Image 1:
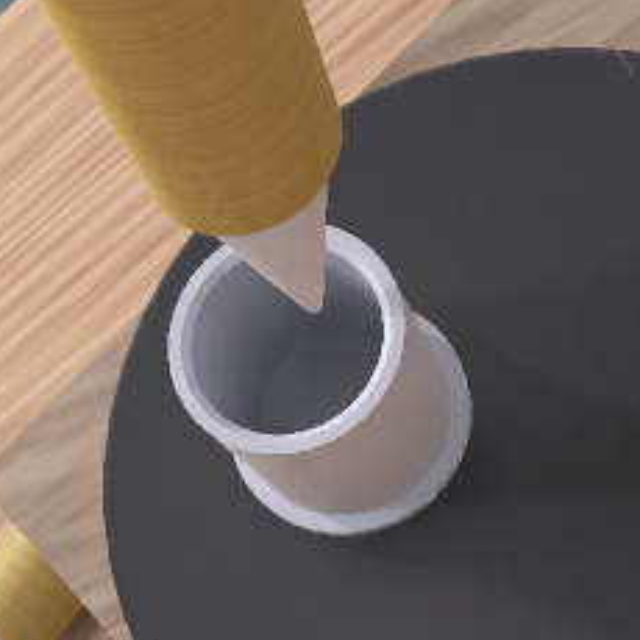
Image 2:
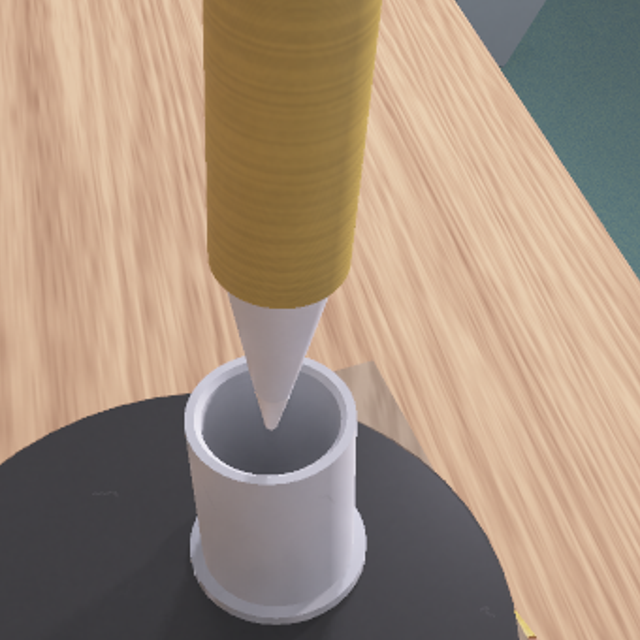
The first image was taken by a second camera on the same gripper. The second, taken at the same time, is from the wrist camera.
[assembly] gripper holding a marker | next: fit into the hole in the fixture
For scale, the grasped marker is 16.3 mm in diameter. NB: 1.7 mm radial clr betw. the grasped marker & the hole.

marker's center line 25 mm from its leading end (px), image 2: (277, 302)
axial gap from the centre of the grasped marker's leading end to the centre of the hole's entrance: 0.003 m
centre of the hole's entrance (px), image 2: (270, 415)
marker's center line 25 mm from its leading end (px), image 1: (261, 189)

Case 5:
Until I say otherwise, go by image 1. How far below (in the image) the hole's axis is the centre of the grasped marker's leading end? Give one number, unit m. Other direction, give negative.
-0.002

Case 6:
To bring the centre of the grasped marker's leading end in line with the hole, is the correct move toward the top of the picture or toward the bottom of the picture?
down
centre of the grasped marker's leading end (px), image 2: (271, 424)
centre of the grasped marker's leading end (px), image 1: (314, 305)
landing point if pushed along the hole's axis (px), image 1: (321, 315)
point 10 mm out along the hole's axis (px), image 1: (258, 306)
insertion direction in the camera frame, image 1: [0.37, 0.15, 0.92]
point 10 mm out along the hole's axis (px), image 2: (267, 367)
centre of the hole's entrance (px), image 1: (283, 336)
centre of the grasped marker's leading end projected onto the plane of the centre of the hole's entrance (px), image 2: (272, 439)

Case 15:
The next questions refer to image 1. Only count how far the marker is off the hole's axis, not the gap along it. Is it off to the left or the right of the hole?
right

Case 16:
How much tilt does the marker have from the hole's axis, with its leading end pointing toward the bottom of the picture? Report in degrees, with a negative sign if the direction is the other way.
5

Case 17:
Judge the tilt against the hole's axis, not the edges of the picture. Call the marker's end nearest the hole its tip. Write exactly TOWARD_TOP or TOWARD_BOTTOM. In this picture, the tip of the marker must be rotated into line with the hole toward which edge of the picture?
TOWARD_TOP

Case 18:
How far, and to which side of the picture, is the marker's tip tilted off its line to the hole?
2° to the left

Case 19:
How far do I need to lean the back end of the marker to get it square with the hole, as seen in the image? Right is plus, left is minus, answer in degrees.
-2°

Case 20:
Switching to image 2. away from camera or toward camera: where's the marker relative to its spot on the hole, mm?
toward camera, 4 mm

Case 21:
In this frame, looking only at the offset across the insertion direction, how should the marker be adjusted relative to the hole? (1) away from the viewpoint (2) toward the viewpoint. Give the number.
1
